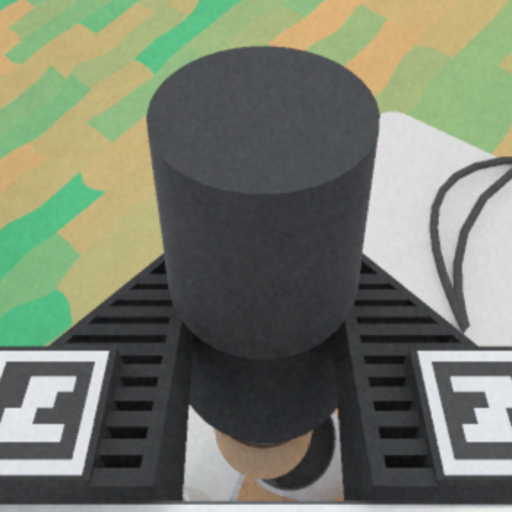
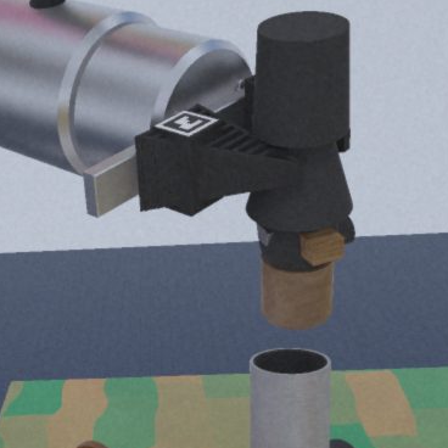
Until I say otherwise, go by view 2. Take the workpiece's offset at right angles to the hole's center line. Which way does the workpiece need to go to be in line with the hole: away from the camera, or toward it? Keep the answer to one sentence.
It needs to go toward the camera.
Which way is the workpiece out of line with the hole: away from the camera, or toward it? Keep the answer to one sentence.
It is out of line away from the camera.
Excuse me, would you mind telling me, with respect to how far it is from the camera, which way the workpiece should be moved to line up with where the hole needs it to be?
Nearer the camera
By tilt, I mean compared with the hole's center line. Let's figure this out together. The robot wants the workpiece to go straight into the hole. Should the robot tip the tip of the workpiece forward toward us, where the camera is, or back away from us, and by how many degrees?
Forward toward us, 16 degrees.
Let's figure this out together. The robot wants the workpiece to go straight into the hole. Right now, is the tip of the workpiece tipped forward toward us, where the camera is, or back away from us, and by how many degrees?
Back away from us, 16 degrees.
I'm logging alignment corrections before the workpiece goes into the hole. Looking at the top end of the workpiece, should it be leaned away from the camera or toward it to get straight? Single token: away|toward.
away
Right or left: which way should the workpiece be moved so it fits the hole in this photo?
left
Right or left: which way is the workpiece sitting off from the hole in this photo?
right
